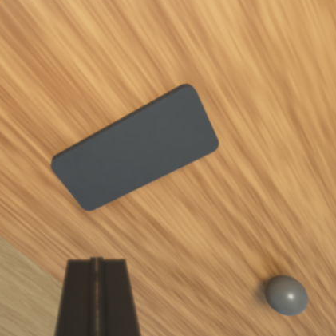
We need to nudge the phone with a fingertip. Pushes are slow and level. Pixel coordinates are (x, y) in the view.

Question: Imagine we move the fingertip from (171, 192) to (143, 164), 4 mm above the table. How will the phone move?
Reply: It slides along with almost no turn.
